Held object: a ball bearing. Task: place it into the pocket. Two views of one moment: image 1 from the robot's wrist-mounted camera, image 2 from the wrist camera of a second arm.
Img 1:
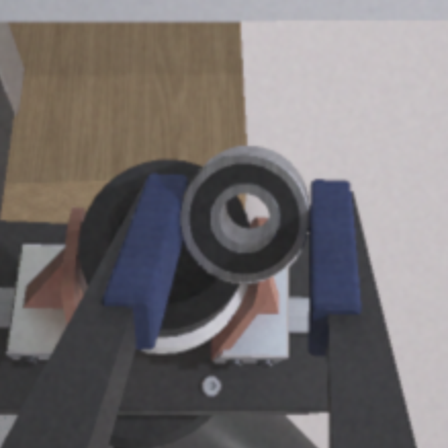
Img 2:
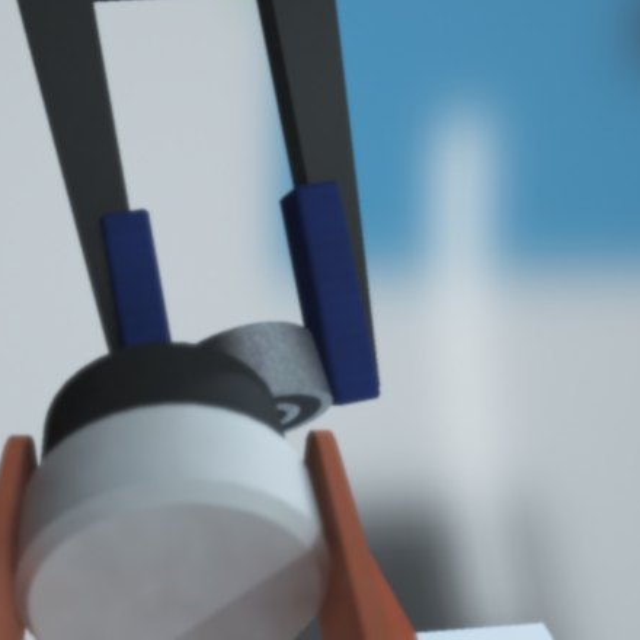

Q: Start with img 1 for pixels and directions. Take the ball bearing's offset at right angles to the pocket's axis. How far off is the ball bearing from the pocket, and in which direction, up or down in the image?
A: 4.8 mm up
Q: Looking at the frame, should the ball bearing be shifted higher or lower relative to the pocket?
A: Lower
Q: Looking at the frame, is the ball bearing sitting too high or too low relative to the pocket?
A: Too high
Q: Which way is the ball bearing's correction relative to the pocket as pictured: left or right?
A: Left
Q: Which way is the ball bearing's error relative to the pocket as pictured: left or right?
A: Right
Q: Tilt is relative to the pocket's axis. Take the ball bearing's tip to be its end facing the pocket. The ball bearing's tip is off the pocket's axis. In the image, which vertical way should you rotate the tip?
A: Down
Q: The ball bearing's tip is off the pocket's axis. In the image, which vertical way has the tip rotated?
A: Up
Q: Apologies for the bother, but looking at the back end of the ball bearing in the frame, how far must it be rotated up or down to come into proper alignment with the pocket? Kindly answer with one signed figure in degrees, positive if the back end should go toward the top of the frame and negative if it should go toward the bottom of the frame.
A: +27°
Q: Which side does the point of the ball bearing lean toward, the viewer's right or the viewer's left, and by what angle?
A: The viewer's right, 9°
